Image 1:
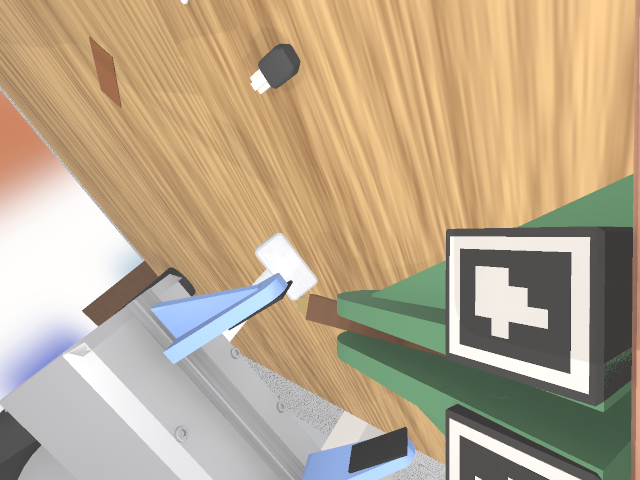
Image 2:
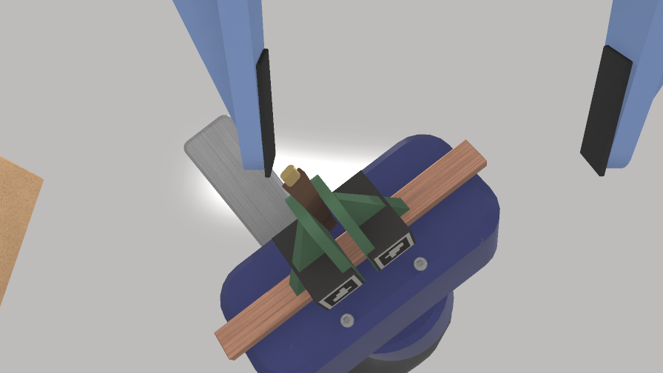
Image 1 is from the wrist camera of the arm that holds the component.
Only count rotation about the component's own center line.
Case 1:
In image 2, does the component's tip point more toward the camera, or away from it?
Toward
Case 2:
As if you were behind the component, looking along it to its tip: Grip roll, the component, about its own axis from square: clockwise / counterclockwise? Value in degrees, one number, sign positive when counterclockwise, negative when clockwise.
-12
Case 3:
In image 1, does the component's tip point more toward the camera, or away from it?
Away
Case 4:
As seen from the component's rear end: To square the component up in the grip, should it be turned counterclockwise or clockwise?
Counterclockwise
